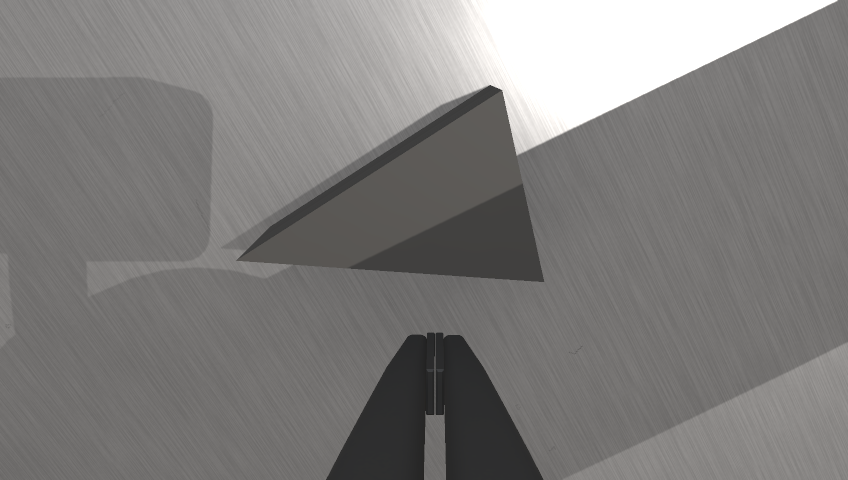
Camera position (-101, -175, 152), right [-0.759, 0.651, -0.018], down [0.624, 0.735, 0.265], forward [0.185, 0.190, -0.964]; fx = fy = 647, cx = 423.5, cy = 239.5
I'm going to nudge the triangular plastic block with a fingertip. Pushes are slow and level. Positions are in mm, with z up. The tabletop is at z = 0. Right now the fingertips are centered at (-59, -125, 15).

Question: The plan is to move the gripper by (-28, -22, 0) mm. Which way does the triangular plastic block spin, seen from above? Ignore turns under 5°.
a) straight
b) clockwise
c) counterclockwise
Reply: c

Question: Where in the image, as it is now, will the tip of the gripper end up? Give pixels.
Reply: (468, 204)

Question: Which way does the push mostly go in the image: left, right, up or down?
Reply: up

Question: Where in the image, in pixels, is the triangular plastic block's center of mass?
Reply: (426, 199)

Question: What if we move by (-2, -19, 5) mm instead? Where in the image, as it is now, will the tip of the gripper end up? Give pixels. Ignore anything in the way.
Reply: (386, 296)

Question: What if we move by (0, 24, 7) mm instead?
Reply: (502, 439)
